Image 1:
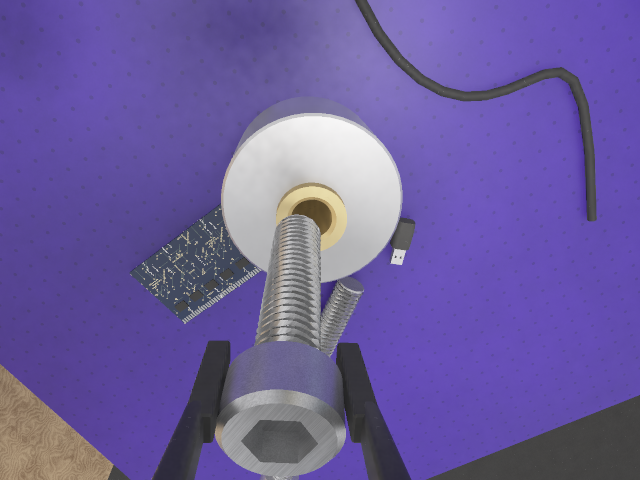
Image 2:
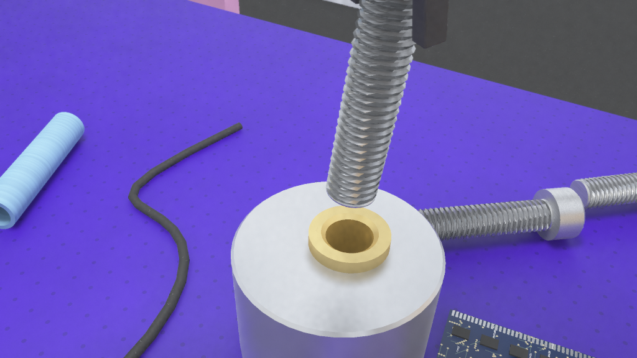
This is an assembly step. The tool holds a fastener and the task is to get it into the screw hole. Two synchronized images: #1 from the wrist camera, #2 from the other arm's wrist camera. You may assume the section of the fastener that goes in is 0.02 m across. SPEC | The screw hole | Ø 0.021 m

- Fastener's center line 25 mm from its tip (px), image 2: (362, 138)
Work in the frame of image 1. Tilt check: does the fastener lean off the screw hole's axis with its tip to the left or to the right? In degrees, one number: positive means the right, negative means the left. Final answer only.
4
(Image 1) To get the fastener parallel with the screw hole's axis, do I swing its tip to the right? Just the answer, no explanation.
No
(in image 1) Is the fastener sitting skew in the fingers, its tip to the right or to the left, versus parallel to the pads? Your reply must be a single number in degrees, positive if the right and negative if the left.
3
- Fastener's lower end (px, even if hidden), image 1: (297, 234)
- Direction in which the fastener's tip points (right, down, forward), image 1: [0.00, -0.50, 0.87]
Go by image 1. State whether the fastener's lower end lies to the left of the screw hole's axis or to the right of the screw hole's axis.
Left
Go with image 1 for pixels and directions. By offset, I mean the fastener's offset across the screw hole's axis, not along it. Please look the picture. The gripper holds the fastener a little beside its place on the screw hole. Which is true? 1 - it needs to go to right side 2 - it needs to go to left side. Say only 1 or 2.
1
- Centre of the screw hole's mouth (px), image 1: (311, 220)
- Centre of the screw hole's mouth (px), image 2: (349, 232)
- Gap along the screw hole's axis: 30.5 mm
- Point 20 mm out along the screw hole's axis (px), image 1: (313, 237)
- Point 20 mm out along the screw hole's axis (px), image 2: (352, 196)
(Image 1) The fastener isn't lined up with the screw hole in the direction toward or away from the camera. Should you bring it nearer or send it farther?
Farther
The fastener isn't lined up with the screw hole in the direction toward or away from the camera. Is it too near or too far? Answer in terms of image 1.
Too near
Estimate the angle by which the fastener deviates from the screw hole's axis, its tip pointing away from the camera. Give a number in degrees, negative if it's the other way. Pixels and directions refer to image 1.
-5
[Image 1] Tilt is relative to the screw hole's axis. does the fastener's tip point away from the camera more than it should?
no
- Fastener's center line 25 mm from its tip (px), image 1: (294, 266)
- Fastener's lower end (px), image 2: (350, 192)
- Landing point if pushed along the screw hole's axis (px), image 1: (296, 208)
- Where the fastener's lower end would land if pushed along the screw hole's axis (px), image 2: (346, 248)
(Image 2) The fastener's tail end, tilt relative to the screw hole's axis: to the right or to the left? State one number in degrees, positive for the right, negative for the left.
6
